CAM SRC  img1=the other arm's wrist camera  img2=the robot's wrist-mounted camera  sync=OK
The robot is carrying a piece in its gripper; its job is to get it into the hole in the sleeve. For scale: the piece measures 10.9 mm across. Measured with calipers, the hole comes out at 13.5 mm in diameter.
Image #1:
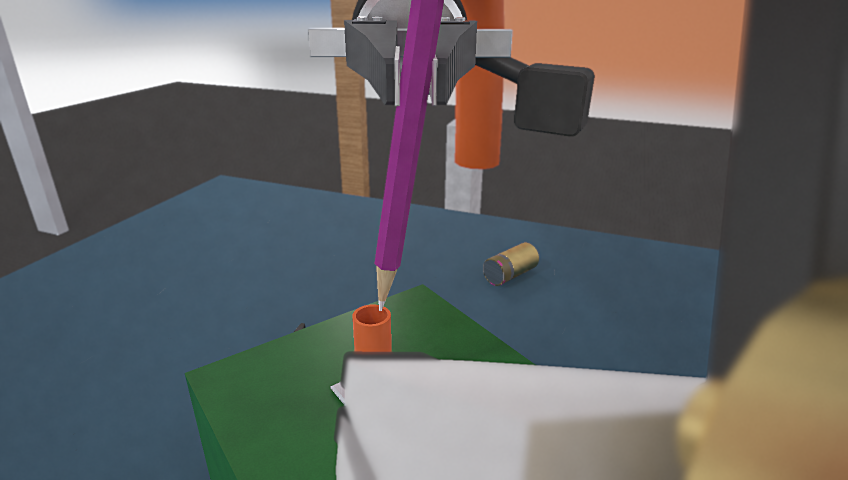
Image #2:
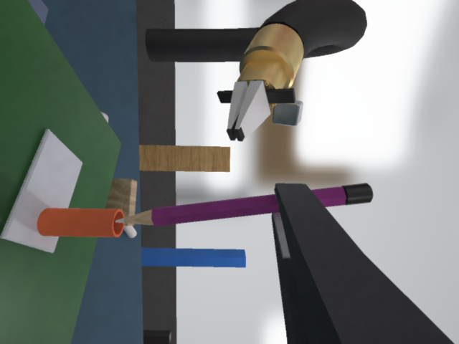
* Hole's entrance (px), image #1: [371, 315]
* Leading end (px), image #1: [380, 310]
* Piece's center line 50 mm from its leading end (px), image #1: [396, 205]
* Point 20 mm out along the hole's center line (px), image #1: [369, 274]
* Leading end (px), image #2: [115, 221]
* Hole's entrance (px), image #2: [118, 223]
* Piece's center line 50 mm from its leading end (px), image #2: [201, 211]
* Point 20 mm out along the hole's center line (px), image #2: [152, 223]
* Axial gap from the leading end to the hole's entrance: 0.2 mm
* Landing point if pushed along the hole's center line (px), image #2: [115, 221]
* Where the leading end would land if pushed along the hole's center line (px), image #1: [380, 310]
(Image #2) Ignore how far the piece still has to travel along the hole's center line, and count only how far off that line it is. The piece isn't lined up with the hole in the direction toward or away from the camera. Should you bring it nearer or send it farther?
Farther
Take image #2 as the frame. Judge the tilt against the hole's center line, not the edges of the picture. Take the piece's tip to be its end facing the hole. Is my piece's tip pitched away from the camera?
Yes.
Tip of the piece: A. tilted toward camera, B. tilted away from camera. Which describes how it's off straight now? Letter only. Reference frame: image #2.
B
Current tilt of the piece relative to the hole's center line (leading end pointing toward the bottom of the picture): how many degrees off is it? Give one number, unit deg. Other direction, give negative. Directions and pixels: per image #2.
7
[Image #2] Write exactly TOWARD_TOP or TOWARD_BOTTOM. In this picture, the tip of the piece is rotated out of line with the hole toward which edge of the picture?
TOWARD_BOTTOM
